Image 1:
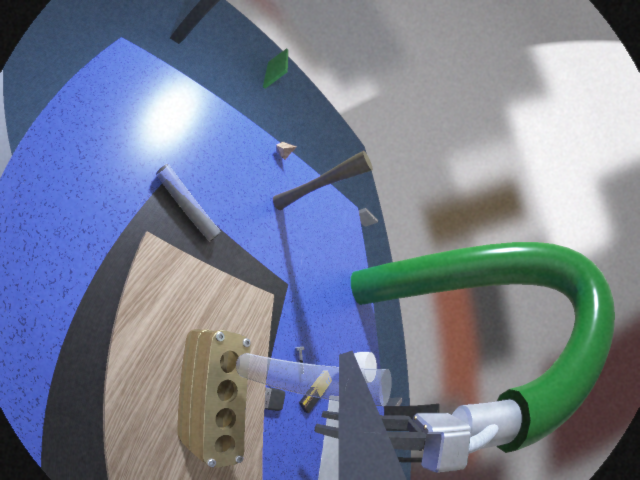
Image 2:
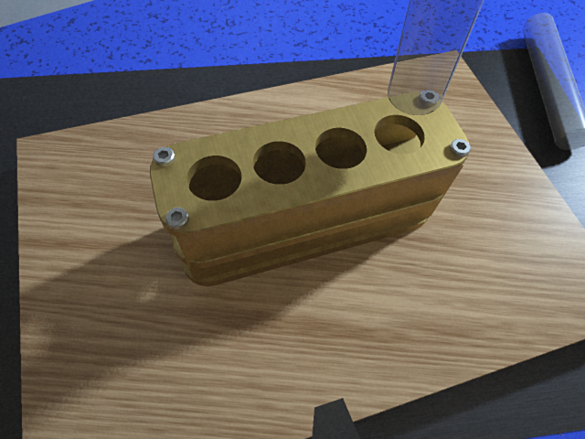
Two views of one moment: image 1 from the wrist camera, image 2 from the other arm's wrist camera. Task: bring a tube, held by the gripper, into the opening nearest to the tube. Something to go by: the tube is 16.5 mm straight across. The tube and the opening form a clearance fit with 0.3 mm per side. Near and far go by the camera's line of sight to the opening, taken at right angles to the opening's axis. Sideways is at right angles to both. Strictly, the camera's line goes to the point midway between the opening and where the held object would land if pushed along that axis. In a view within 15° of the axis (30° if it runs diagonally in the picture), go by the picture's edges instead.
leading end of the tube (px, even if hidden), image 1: (245, 365)
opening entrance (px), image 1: (230, 362)
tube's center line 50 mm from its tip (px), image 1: (308, 379)
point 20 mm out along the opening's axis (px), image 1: (247, 365)
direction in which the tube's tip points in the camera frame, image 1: [-0.83, 0.21, 0.51]
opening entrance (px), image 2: (399, 134)
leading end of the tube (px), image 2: (414, 96)
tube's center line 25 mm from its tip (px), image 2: (437, 26)
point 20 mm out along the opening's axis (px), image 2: (416, 90)
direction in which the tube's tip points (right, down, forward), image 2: [0.02, 0.45, 0.89]
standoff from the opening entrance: 18 mm
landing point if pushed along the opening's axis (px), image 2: (399, 133)
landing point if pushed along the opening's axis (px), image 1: (230, 362)
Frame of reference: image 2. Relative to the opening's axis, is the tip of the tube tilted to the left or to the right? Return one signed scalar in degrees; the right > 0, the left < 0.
2
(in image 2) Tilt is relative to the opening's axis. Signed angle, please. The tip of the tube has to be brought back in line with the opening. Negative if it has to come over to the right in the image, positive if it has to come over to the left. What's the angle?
2°
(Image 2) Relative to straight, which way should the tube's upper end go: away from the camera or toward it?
Its upper end should go away from the camera.
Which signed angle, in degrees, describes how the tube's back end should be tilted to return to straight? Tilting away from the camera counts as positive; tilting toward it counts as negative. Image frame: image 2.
+3°
